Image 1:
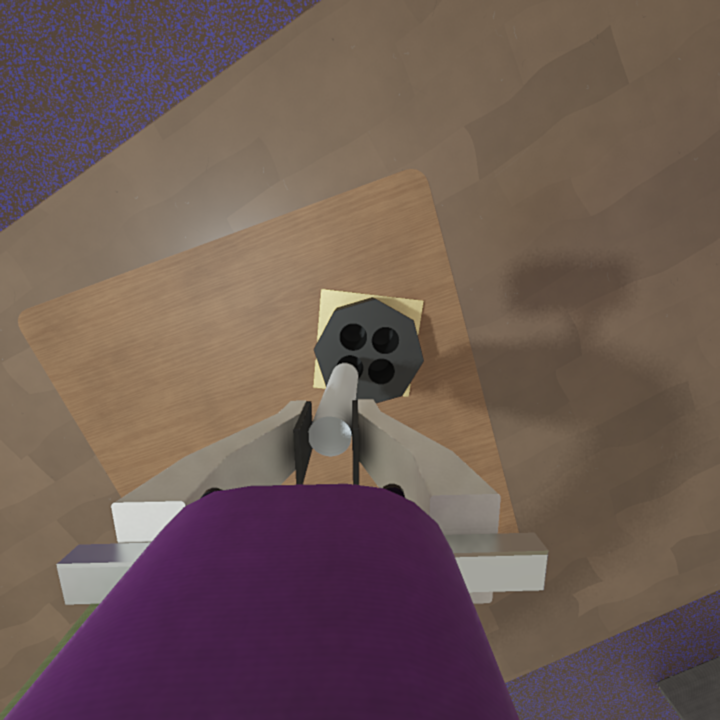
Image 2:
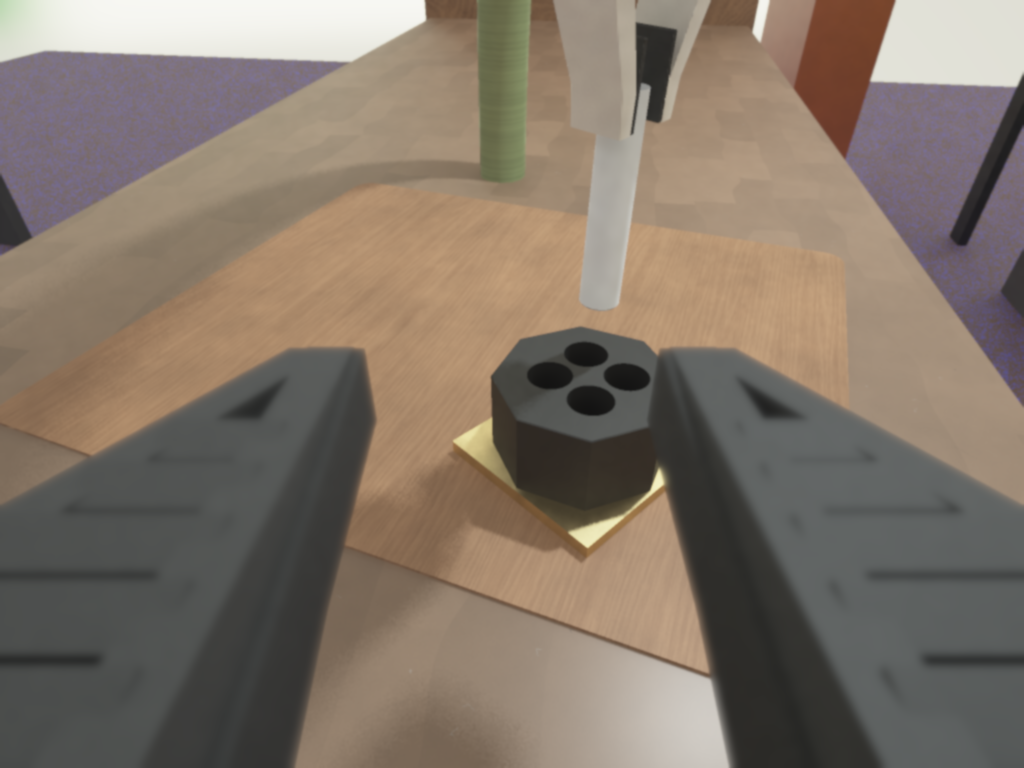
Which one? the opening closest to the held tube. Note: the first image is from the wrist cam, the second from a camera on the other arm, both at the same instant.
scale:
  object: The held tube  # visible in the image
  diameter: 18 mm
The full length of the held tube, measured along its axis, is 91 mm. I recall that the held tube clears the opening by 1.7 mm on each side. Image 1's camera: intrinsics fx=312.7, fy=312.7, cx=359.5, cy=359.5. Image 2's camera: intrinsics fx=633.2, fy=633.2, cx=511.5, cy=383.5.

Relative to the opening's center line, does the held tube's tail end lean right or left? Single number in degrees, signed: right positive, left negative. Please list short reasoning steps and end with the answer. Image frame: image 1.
Leading end at x=345, y=375
50 mm back along its center line: x=338, y=401
If it were straight, that would be at x=342, y=401
The difference has a component of 4.1 px left
At about 1.85 px/mm, that's 4.1 / 1.85 = 2.2 mm
Its tail end leans asin(2.2 / 50) = 3° that way, so its leading end points right
Answer: -3
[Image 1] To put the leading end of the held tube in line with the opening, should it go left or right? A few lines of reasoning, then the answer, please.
Leading end at x=345, y=375, opening at x=349, y=368
Gap along the axis ≈ 28.2 mm
Pushed straight in, it lands at x=345, y=365
Its miss has a component of 4.0 px left
Scale that way ≈ 1.27 px/mm
Offset = 4.0 / 1.27 = 3.1 mm
Answer: Right
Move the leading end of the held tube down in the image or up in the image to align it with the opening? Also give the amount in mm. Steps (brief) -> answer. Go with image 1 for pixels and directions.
Leading end at x=345, y=375, opening at x=349, y=368
Gap along the axis ≈ 28.2 mm
Pushed straight in, it lands at x=345, y=365
Its miss has a component of 2.9 px up in the image
Scale that way ≈ 1.23 px/mm
Offset = 2.9 / 1.23 = 2.4 mm
Answer: Down, 2.4 mm
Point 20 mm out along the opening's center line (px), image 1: x=349, y=375
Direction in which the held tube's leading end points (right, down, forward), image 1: [0.02, -0.23, 0.97]
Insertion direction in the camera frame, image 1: [-0.02, -0.23, 0.97]
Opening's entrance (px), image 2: x=586, y=354
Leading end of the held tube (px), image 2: x=598, y=302
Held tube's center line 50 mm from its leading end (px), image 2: x=612, y=194
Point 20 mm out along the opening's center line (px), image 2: x=589, y=318
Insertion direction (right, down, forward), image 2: [0.00, 0.79, 0.61]
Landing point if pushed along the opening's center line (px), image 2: x=593, y=353
